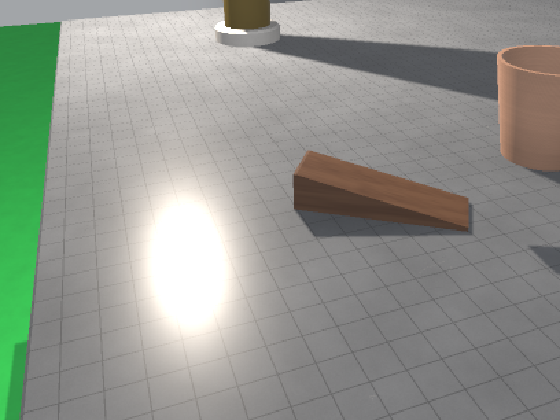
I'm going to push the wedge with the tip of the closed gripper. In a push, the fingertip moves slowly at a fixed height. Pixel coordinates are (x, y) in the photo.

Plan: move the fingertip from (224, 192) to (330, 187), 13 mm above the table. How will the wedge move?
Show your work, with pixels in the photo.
In the photo, it goes mostly right.
The center of mass is at (360, 191). Projected to the push's height, it's at (360, 185).
The push's line passes through the center of mass.
Pushing right, through the center of mass, slides it with almost no turn.
Answer: It slides along with almost no turn.
